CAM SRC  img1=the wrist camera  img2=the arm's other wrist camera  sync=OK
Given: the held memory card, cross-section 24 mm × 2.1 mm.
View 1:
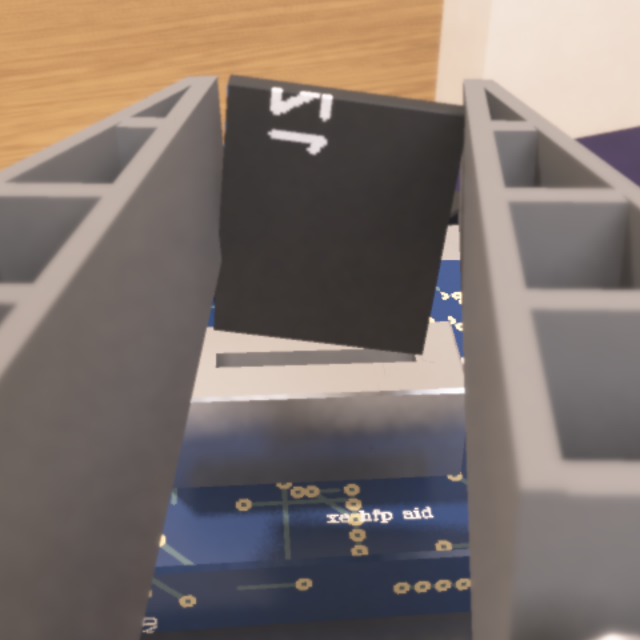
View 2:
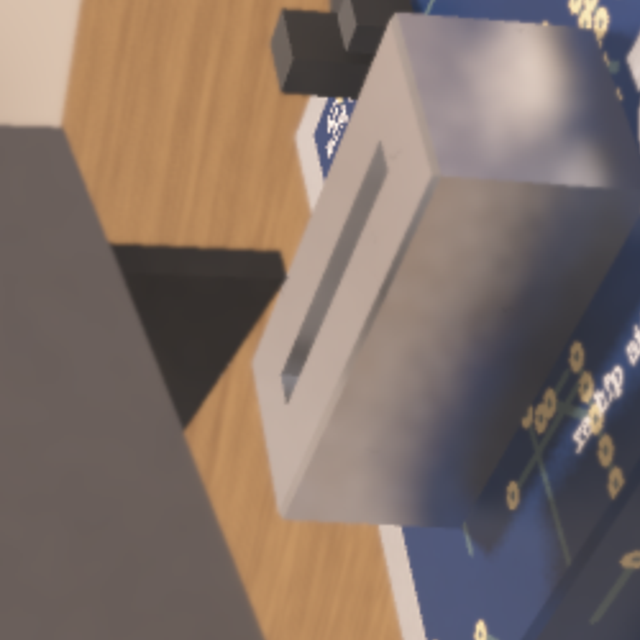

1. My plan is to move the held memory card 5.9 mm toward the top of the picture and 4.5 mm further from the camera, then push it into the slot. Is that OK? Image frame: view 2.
Not yet. Tilt the held memory card's rear end 6° further from the camera, pivoting on its leading end. Twist it 9° anticlockwise, as seen from its rear end. Then make that move, and slide it straight in.
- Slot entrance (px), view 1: [316, 357]
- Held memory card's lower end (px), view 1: [319, 338]
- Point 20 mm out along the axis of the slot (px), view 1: [321, 219]
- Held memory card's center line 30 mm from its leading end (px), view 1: [347, 111]
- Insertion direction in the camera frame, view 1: [-0.07, 0.87, 0.49]
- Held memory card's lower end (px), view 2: [222, 361]
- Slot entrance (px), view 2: [330, 280]
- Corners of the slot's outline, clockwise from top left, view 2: [380, 139], [388, 171], [286, 406], [280, 374]
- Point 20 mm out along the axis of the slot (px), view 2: [43, 261]
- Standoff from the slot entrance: 8.5 mm
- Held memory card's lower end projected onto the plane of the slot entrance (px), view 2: [347, 369]
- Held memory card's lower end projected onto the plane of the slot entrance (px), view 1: [317, 395]
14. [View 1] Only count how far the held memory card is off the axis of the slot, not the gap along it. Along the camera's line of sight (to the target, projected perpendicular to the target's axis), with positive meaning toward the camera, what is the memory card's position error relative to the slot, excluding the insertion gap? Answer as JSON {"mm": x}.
{"mm": 7.4}
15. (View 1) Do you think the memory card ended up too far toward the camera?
Yes
